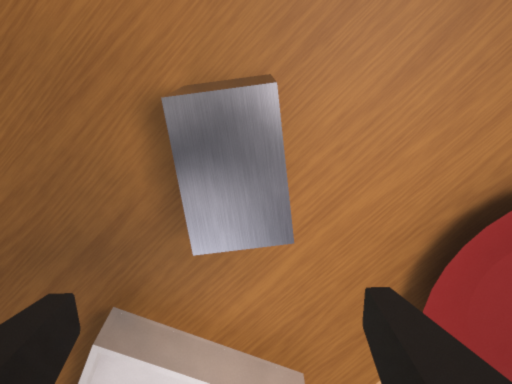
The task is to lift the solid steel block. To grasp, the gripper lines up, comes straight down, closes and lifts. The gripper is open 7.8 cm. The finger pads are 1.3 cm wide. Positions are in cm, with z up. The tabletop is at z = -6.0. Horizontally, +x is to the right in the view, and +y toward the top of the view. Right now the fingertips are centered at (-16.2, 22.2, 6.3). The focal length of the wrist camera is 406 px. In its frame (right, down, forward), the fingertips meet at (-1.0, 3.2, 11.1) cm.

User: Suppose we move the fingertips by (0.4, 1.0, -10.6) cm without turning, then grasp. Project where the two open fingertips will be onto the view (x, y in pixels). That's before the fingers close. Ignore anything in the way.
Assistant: (167, 168) and (320, 166)

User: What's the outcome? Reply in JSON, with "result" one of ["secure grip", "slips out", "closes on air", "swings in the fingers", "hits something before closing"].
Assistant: {"result": "secure grip"}

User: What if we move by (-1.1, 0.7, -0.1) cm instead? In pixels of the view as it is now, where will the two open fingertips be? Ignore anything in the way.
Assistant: (33, 288) and (323, 282)

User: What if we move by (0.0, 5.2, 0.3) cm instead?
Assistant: (38, 121) and (387, 114)

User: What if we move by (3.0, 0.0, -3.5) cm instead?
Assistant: (203, 250) and (422, 246)
